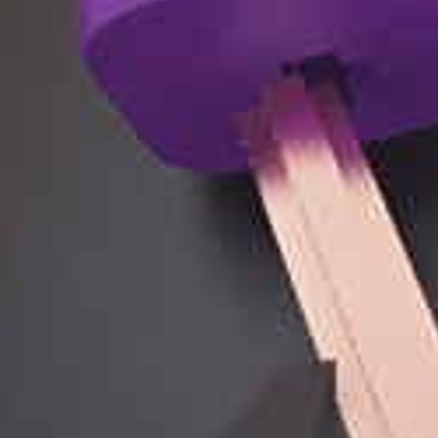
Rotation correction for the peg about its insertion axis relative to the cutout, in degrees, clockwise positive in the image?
-7

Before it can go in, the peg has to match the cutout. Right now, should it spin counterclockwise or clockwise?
counterclockwise

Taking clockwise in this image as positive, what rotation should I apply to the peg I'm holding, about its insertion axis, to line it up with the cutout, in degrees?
-7°

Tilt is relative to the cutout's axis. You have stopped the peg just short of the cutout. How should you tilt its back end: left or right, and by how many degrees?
Left, 10°

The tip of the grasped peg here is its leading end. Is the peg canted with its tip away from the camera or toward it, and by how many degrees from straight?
Tip away from the camera, 6°

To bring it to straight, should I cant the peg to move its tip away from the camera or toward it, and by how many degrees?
Tip toward the camera, 6°

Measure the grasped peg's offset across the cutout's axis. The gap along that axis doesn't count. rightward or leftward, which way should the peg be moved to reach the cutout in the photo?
rightward
